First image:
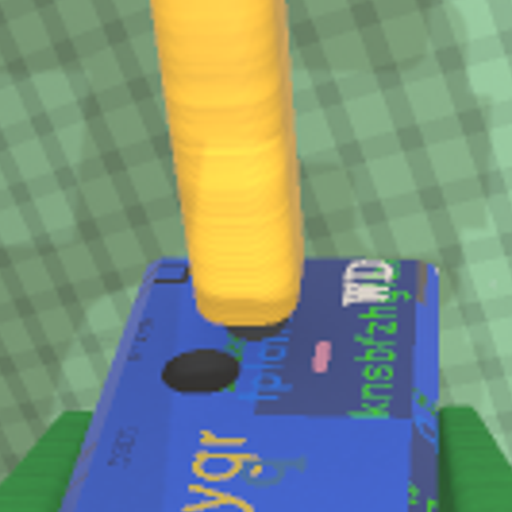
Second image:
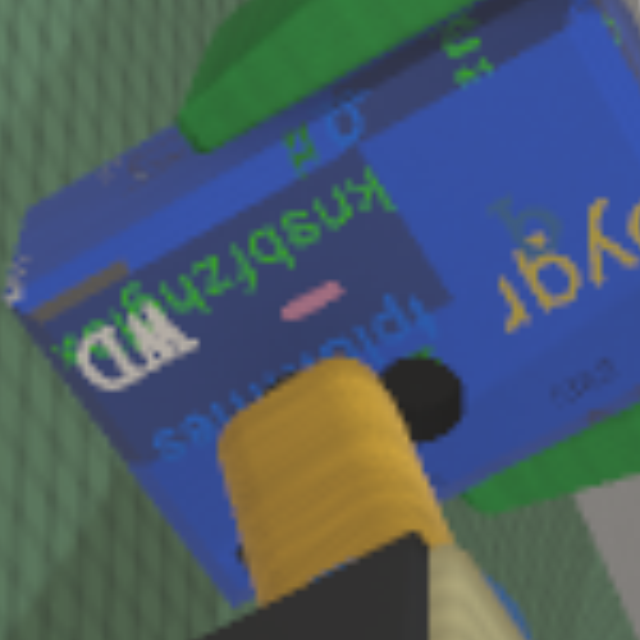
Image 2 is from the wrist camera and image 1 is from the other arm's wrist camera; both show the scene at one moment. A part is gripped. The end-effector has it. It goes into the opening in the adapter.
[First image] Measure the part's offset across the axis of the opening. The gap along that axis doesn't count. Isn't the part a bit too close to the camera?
No
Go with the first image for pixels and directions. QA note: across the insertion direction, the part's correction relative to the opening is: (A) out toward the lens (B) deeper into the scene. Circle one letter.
A
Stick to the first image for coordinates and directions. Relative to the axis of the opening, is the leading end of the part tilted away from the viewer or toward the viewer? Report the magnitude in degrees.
11.3° away
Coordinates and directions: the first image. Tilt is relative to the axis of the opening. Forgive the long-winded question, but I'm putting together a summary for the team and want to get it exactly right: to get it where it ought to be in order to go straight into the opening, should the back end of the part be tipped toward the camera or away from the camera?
Away
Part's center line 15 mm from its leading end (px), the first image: (240, 179)
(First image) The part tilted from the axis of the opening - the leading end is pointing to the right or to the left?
Right
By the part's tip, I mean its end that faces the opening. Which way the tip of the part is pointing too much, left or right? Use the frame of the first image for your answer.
It points too much to the right.
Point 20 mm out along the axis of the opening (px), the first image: (179, 149)
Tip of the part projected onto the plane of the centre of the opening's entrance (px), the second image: (300, 404)
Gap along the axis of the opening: 1 mm
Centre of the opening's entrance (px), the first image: (201, 371)
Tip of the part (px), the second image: (299, 409)
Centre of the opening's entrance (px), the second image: (417, 400)
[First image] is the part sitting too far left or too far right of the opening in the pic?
too far right
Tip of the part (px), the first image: (255, 318)
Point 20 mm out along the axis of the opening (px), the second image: (416, 556)
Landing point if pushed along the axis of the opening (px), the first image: (256, 325)
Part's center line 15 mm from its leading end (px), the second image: (331, 500)
